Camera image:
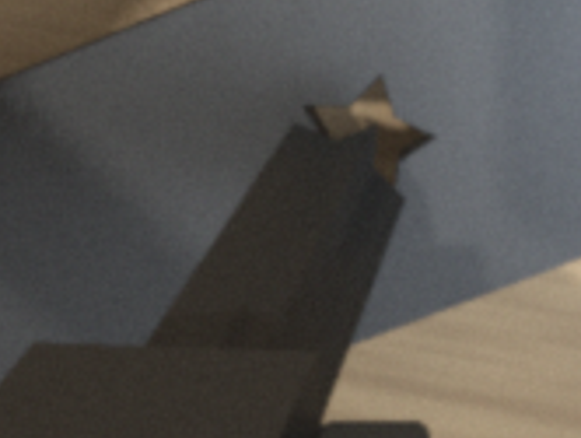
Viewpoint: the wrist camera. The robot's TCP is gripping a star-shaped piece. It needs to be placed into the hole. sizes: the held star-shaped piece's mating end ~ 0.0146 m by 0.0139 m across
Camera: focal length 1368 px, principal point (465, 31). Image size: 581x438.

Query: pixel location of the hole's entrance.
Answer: (364, 142)
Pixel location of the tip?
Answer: (339, 174)
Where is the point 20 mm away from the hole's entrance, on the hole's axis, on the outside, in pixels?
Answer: (350, 200)
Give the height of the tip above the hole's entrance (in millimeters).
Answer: 10 mm
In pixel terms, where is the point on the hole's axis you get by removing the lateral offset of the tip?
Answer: (358, 169)
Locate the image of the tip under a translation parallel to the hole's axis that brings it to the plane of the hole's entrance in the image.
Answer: (347, 147)
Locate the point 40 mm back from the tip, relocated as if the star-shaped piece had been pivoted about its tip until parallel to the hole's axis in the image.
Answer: (293, 333)
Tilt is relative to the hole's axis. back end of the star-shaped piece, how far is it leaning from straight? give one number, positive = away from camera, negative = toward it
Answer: +5°
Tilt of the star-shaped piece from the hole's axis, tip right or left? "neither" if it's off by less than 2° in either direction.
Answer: right
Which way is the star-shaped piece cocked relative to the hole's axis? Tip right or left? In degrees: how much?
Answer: right, 5°
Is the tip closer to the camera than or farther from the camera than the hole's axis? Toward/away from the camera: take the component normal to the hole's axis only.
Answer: farther
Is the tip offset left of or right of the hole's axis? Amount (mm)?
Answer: left, 2 mm
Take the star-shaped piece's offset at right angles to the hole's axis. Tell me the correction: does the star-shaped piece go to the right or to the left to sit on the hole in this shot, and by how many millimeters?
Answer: To the right, 2 millimeters
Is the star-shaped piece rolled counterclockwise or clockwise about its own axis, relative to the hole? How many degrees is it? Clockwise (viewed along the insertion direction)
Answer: clockwise, 21°
